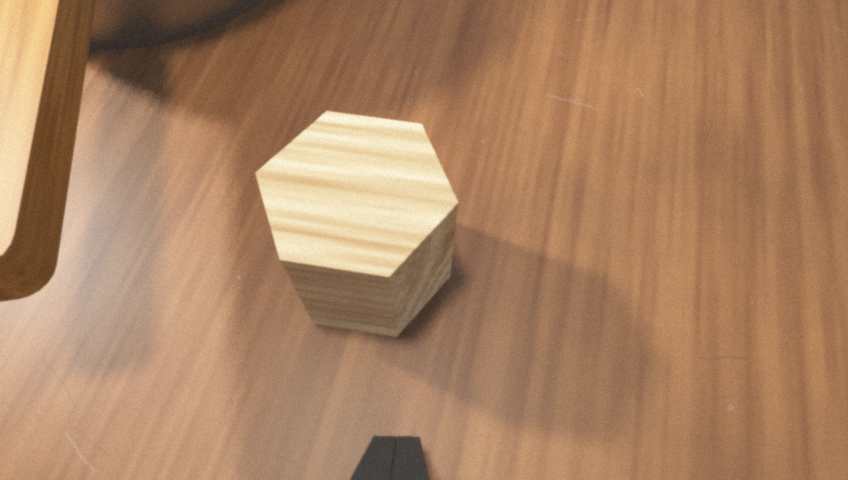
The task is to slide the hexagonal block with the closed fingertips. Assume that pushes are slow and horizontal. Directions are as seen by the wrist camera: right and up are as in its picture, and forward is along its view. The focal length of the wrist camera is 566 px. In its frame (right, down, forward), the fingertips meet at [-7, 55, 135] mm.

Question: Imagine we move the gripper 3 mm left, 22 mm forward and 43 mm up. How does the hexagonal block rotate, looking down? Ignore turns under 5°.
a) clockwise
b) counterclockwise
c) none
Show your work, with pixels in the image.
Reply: The push goes from [396, 470] to [388, 282].
In the image, it goes mostly up.
The center of mass is at [363, 230]. Projected to the push's height, it's at [367, 252].
The push's line passes right of the center of mass.
Pushing up, right of the center of mass, turns it counterclockwise.
Answer: b
